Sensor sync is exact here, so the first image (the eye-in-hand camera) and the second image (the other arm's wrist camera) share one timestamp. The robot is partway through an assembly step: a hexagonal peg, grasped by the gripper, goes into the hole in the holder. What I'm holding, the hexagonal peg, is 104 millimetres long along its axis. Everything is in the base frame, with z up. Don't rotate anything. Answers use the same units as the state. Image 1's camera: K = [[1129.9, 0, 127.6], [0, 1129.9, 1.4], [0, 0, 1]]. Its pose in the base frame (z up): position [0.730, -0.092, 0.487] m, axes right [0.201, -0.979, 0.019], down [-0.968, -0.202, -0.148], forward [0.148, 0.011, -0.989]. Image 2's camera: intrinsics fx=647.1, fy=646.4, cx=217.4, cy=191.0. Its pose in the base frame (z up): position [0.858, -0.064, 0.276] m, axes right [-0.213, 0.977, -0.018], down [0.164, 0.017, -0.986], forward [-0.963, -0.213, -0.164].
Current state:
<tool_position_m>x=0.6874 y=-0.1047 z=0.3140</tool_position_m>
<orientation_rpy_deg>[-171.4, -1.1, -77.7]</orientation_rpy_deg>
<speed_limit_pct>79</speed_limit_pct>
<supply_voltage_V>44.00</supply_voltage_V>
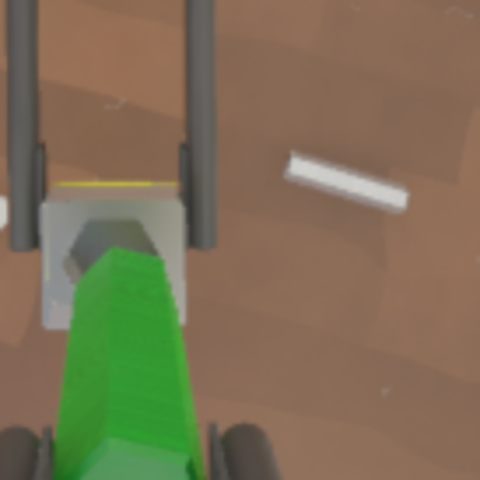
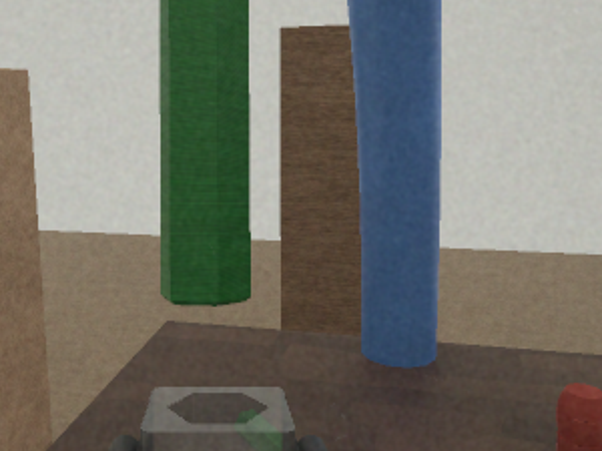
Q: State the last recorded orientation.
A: [-171.4, -1.1, -77.7]
